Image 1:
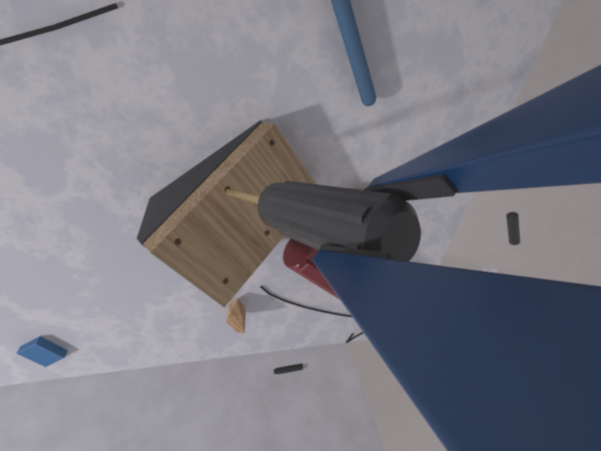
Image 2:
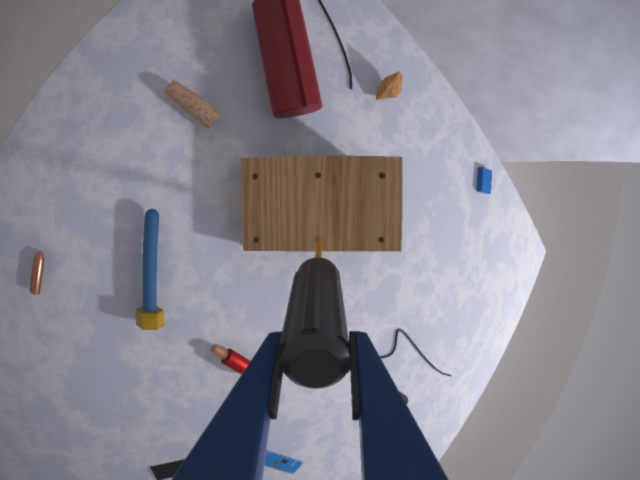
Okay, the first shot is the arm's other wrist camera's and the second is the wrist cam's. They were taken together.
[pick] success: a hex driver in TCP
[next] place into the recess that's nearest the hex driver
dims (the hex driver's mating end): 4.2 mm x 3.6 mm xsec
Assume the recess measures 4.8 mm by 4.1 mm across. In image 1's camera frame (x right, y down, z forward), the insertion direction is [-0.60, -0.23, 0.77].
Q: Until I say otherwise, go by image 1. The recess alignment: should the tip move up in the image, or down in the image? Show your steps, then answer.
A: Tip at [228, 191], recess at [227, 189]
Gap along the axis ≈ 1.4 mm
Pushed straight in, it lands at [227, 191]
Its miss has a component of 1.6 px down in the image
Scale that way ≈ 1.55 px/mm
Offset = 1.6 / 1.55 = 1.0 mm
Answer: up
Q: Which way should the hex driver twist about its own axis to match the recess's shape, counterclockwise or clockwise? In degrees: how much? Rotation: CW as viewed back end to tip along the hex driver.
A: Unclear from this view: probably between 15 degrees clockwise and 24 degrees counterclockwise. I'd look again from closer, or from another side.
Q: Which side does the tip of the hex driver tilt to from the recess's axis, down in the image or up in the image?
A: down
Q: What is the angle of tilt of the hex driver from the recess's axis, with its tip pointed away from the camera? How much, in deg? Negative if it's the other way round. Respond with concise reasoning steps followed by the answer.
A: Tip at [228, 191]
50 mm back along its center line: [260, 200]
If it were straight, that would be at [270, 206]
The difference has a component of 10.7 px closer to the camera
At about 1.63 px/mm, that's 10.7 / 1.63 = 6.6 mm
Its back end leans asin(6.6 / 50) = 8° that way, so its tip points farther from the camera
Answer: 8
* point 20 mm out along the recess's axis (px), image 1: [242, 194]
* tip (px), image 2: [319, 239]
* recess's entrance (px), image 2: [318, 240]
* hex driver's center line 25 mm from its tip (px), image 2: [318, 249]
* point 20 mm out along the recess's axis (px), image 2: [316, 244]
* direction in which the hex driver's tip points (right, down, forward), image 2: [0.01, -0.27, 0.96]
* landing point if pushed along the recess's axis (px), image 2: [319, 238]
